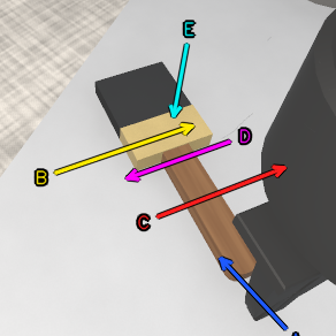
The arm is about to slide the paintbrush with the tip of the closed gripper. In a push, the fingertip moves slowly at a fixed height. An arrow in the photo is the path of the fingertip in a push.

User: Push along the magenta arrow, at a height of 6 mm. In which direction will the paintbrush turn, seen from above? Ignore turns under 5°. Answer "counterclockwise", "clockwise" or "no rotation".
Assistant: clockwise
